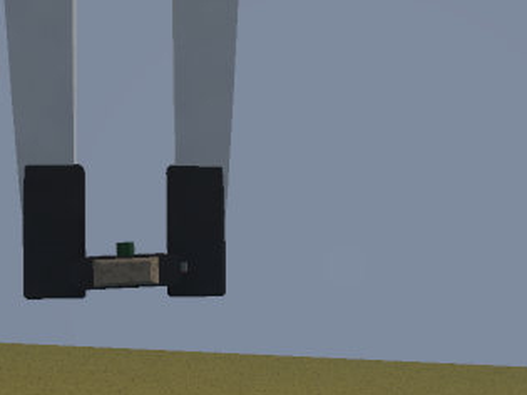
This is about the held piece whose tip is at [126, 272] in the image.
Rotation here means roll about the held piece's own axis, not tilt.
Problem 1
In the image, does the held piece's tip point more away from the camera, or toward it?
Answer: Toward
